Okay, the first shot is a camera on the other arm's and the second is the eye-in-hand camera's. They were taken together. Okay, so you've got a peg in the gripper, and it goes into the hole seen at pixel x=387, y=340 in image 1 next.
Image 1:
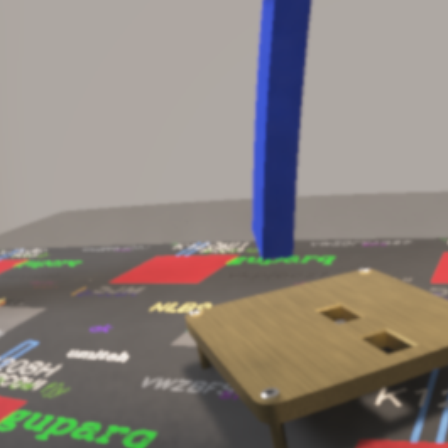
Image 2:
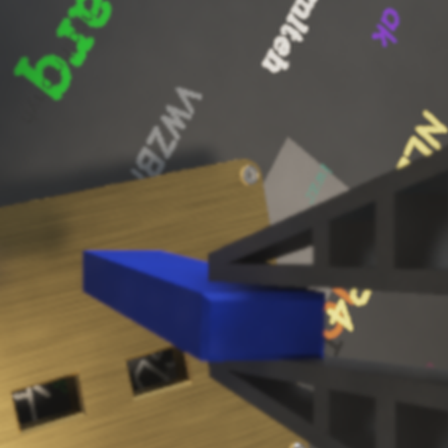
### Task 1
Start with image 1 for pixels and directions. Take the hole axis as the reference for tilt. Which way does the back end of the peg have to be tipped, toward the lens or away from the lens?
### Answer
Away from the lens
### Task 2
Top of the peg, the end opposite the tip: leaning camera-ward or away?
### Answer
Camera-ward
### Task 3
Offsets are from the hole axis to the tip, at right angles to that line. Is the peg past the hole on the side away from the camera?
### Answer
No
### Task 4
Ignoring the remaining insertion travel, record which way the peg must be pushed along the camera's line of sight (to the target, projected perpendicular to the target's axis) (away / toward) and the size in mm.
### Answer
Away, 10.4 mm
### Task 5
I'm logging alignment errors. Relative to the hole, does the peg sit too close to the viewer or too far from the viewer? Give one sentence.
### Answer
It sits too close to the viewer.
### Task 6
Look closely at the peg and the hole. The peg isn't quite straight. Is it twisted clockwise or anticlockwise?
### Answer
clockwise
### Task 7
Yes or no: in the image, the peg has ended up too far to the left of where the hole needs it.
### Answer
Yes
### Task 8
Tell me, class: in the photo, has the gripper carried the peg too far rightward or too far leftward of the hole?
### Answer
It has carried it too far leftward.
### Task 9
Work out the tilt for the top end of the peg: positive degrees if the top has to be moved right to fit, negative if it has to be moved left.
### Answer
-8°
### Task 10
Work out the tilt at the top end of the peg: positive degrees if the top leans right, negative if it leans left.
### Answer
+8°
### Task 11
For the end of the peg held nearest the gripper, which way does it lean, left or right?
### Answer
right
